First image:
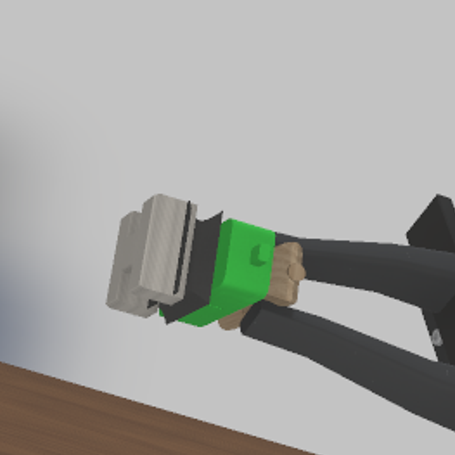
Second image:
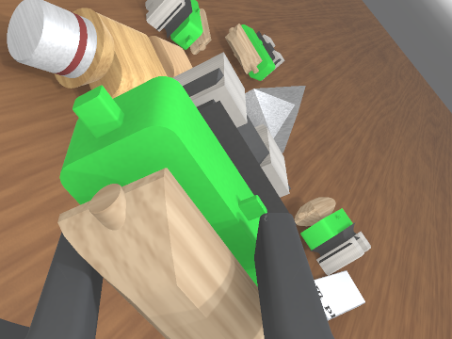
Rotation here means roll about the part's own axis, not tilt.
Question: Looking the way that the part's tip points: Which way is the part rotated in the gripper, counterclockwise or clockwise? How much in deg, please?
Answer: 31 deg counterclockwise
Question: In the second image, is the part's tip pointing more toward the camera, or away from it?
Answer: away
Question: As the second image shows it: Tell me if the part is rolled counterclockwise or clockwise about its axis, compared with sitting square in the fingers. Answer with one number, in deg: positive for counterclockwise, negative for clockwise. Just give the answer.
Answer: 31
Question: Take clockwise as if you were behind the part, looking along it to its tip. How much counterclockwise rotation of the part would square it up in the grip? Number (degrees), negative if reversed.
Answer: -31
